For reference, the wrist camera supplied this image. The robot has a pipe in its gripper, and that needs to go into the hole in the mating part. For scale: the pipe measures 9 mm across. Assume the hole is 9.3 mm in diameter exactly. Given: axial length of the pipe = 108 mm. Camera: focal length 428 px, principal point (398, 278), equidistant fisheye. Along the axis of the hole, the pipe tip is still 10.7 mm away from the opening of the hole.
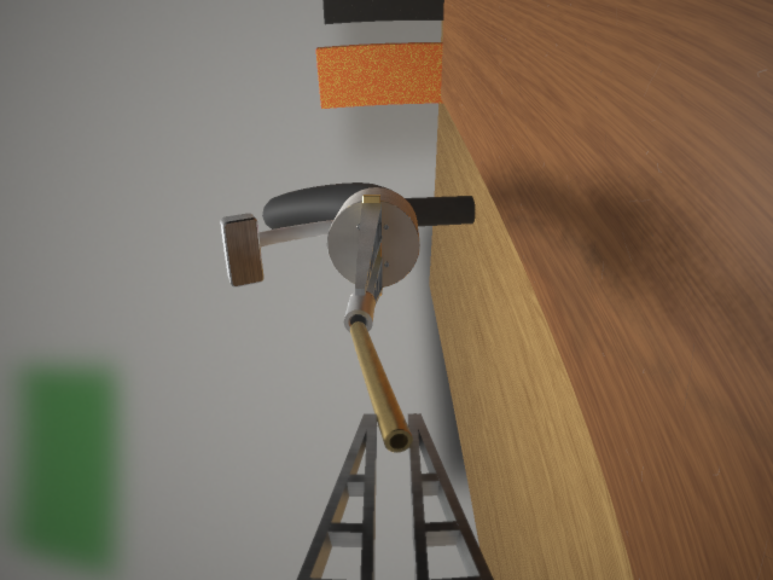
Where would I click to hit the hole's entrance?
(358, 322)

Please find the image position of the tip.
(358, 329)

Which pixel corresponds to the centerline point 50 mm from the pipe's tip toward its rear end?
(371, 367)

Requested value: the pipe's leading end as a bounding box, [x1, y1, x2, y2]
[349, 321, 366, 337]

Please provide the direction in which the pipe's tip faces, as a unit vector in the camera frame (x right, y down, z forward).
[-0.20, -0.21, 0.96]

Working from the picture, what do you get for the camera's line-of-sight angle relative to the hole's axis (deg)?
29°

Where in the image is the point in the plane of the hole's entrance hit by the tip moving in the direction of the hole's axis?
(360, 320)

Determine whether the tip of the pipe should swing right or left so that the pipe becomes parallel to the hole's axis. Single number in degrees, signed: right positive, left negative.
10

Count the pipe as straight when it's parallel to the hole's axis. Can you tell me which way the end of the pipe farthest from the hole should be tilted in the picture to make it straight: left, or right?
Left

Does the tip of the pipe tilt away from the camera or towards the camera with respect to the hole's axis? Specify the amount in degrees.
away, 12°

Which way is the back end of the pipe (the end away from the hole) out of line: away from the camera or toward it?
Toward it

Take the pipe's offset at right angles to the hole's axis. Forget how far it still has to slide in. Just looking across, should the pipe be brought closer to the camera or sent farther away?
farther away

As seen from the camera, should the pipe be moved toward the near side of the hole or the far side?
far
